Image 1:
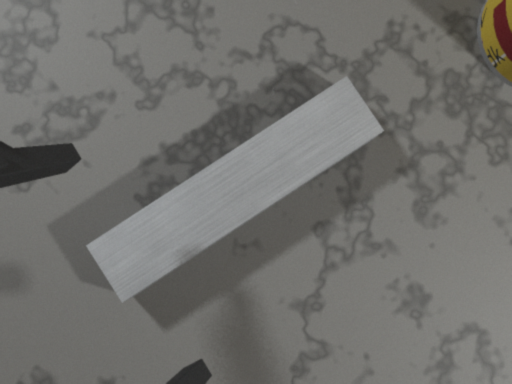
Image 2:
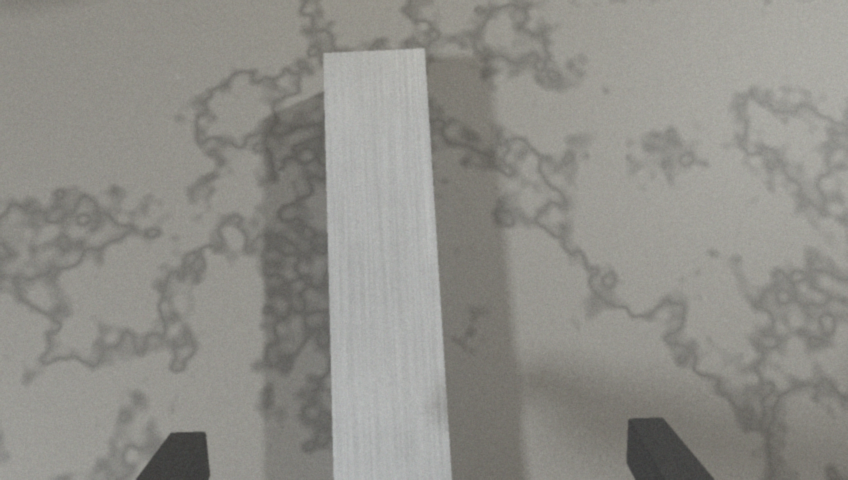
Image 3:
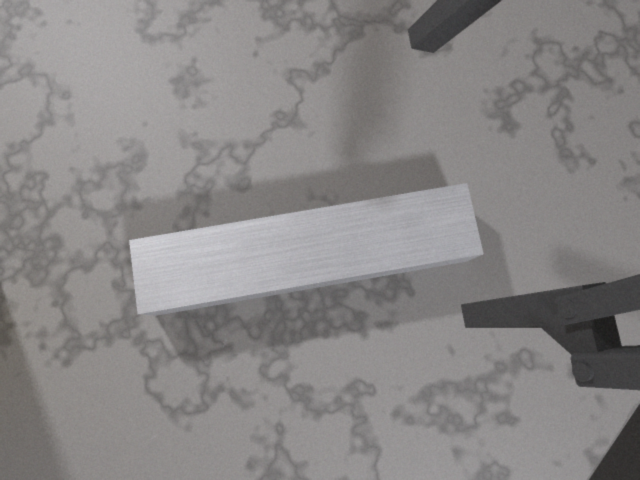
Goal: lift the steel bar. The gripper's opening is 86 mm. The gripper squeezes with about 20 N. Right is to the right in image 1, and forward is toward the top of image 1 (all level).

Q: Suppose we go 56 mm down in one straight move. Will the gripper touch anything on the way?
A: No.
